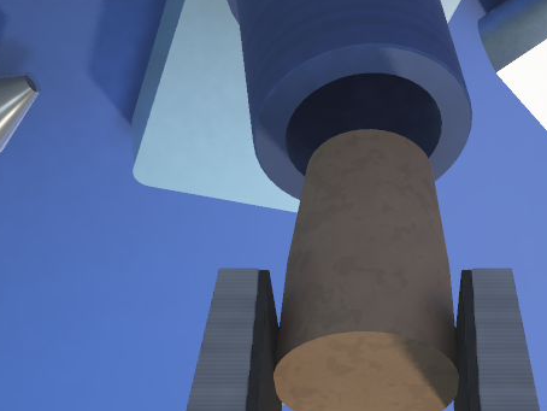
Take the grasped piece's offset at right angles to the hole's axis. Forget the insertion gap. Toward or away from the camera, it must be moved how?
Toward the camera
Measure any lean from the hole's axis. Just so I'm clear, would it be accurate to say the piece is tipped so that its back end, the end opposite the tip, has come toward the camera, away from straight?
Yes
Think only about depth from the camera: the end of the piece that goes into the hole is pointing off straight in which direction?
Away from the camera
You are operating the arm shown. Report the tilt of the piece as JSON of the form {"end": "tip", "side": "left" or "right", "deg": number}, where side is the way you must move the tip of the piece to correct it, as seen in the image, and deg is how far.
{"end": "tip", "side": "left", "deg": 9}
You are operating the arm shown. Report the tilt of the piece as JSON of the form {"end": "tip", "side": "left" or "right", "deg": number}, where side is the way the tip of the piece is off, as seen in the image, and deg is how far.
{"end": "tip", "side": "right", "deg": 9}
